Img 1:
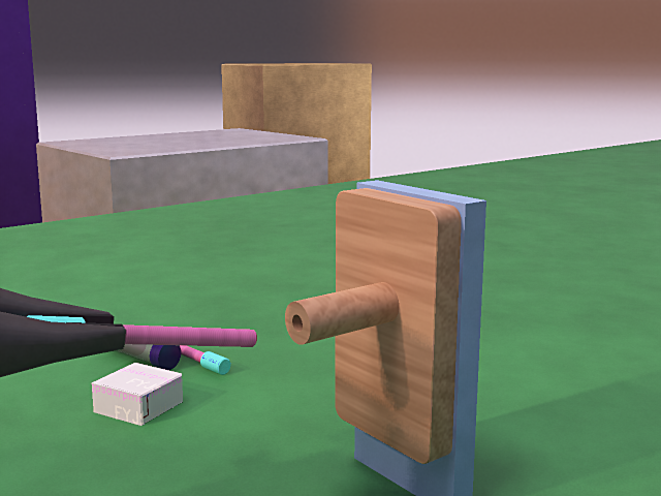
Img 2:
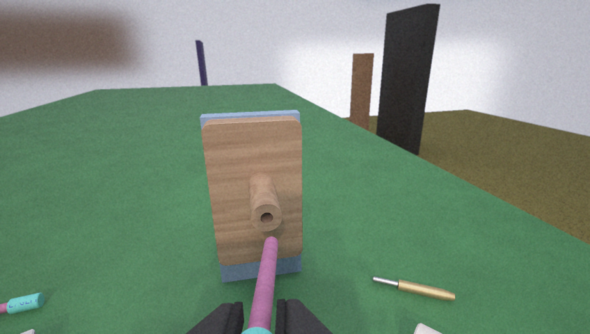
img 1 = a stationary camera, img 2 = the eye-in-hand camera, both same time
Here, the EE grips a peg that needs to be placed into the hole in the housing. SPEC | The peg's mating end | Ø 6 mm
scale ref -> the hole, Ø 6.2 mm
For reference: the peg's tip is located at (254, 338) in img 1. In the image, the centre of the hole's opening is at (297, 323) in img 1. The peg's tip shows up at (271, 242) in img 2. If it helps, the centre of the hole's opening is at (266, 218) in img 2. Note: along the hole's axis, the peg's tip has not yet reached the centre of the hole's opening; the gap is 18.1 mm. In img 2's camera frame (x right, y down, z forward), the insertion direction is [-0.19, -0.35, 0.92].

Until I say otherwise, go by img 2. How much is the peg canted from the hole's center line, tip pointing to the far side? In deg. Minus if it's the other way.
12

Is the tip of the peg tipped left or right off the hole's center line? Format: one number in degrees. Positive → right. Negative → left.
8

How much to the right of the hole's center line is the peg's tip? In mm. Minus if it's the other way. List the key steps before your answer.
Tip at (271, 242), hole at (266, 218)
Gap along the axis ≈ 18.1 mm
Pushed straight in, it lands at (267, 220)
Its miss has a component of 0.4 px right
Scale that way ≈ 2.05 px/mm
Offset = 0.4 / 2.05 = 0.2 mm
=> 0.2

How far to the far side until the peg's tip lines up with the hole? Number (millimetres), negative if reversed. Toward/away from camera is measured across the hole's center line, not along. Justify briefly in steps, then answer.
Img 2: tip at (271, 242), hole at (266, 218)
Img 1: tip at (254, 338), hole at (297, 323)
Let g be the gap along the axis, d the offset away from img 2's camera, and s the offset to the right in img 2
s ≈ 0.2 mm
In img 2 it looks 10.7 mm out along the axis: 0.52 g + 0.86 d = 10.7
In img 1 it looks 15.3 mm out along the axis: 0.84 g + 0.16 d - 0.52 s = 15.3
Solving: g = 18.0 mm, d = 1.5 mm
=> -1.5
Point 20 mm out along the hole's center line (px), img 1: (248, 334)
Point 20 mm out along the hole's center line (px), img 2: (270, 242)
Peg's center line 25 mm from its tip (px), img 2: (267, 272)
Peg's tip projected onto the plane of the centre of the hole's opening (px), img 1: (298, 327)

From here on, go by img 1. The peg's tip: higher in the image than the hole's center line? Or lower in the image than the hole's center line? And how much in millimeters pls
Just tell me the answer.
1.6 mm lower

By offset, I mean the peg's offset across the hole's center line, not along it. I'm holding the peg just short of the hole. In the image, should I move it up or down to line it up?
up

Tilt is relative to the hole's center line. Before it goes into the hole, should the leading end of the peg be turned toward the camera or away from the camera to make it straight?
away
